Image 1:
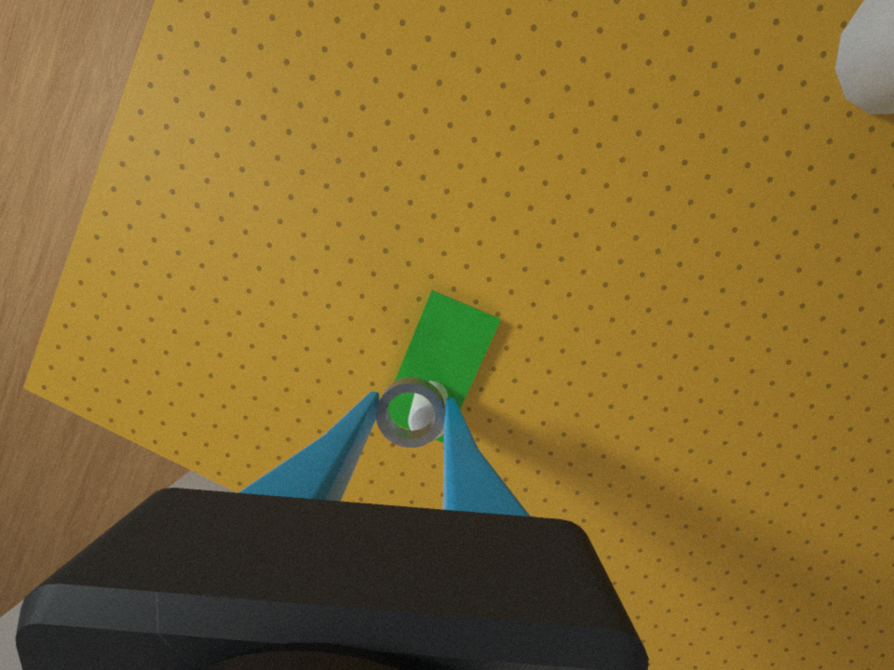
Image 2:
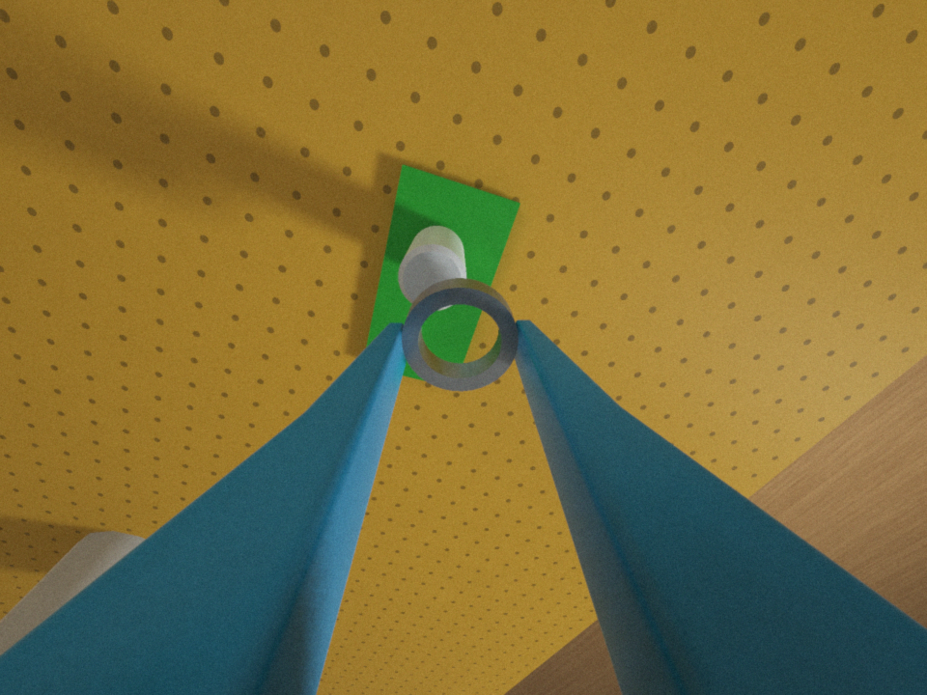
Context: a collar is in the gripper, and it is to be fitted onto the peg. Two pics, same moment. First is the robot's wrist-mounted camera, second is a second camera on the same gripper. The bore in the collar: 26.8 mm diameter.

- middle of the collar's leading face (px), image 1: (411, 408)
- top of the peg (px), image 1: (428, 422)
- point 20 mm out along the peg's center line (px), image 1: (426, 439)
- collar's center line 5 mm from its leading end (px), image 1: (411, 412)
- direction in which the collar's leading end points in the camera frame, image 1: [0.00, -0.18, 0.98]
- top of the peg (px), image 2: (432, 280)
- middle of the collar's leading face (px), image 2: (459, 330)
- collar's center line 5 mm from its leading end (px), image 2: (459, 336)
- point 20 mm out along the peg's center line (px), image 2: (428, 300)
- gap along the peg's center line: 12.5 mm
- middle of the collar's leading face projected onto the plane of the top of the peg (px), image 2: (459, 315)
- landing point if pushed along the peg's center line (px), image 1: (414, 400)
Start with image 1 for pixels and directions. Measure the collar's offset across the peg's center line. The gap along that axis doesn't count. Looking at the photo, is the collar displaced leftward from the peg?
Yes
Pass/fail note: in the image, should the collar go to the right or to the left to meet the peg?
To the right
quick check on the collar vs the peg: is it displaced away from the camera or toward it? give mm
toward the camera, 13.0 mm
